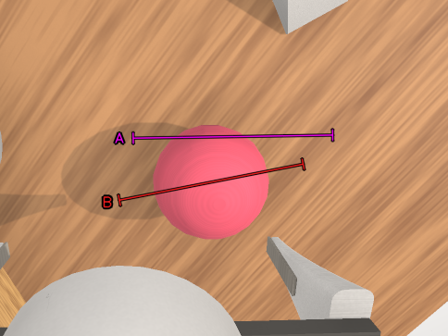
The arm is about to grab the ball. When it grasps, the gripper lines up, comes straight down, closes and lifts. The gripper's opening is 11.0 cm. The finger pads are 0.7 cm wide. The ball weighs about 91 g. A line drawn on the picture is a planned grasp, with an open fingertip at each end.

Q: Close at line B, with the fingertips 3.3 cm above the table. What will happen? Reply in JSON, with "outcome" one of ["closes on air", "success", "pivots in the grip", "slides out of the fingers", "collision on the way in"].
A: {"outcome": "success"}
